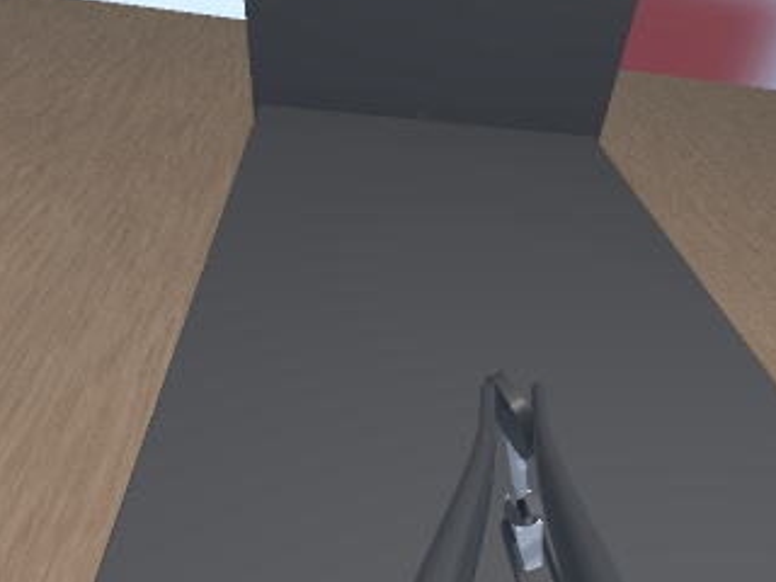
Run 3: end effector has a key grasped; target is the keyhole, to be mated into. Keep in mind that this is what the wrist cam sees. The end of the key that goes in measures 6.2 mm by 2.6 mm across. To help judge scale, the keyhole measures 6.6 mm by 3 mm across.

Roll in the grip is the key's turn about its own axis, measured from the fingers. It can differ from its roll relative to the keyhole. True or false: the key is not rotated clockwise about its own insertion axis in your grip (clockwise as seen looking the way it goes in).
True
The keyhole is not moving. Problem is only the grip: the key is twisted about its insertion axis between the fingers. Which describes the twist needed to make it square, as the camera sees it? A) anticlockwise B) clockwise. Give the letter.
B
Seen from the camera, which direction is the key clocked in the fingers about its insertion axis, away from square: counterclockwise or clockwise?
counterclockwise
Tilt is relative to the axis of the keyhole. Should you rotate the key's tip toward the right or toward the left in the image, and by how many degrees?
Toward the left, 2°
